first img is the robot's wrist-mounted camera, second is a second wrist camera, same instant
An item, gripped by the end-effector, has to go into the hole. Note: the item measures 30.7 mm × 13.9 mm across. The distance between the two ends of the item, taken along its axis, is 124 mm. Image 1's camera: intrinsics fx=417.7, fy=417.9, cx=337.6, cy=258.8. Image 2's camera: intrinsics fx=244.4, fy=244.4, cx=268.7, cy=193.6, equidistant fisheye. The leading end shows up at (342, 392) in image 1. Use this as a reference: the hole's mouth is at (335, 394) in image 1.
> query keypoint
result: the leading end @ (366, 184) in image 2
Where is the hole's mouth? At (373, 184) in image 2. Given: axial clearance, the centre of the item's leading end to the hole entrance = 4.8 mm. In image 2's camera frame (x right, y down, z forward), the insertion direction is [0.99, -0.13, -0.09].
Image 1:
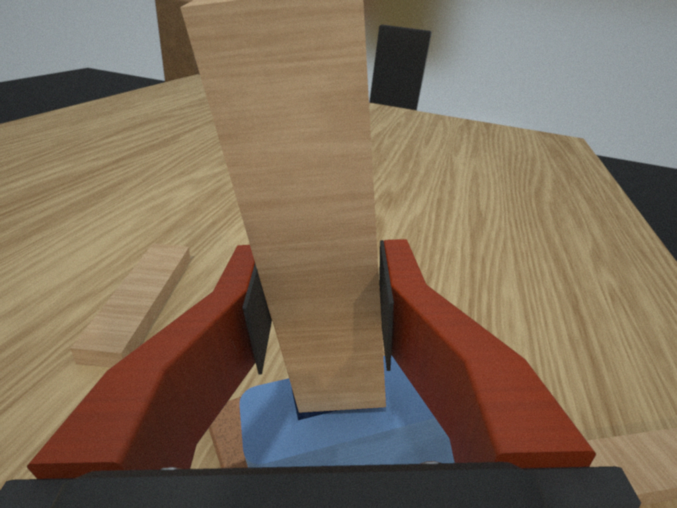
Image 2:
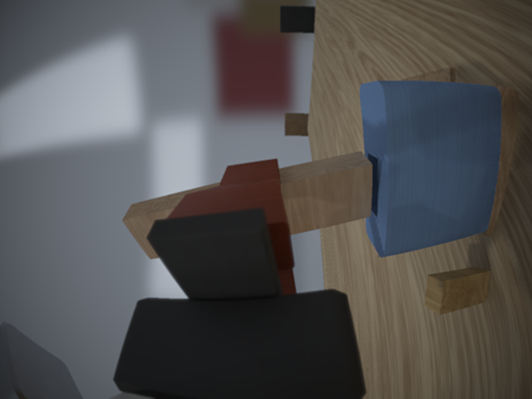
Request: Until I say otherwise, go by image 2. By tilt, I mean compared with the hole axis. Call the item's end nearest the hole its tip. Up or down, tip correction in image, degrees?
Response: Down 5°

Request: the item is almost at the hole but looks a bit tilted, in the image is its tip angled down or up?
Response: its tip is angled up.

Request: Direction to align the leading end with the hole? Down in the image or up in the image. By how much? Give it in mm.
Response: 0.5 mm down

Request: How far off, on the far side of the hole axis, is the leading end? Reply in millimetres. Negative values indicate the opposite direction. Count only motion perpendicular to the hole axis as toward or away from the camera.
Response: -4.0

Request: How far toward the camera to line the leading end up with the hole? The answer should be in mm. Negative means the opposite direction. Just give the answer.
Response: -4.0

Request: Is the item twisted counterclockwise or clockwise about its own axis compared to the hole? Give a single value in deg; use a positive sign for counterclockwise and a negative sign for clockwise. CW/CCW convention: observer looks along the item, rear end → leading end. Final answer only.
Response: -15

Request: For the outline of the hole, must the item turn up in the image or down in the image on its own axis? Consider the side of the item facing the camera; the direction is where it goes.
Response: up

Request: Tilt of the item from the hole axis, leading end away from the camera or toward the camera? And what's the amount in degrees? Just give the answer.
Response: 1° away

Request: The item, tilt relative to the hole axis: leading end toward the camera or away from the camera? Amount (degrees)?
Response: 1° away
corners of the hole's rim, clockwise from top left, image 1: (291, 389), (368, 370), (380, 399), (298, 420)
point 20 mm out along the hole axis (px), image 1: (332, 358)
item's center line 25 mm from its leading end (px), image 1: (334, 348)
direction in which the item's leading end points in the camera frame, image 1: [0.10, 0.78, 0.62]
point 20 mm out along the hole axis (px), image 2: (336, 189)
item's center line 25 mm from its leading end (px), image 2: (318, 195)
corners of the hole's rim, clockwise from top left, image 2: (367, 152), (377, 158), (377, 217), (368, 206)
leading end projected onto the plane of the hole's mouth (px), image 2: (375, 183)
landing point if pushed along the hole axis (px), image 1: (342, 400)
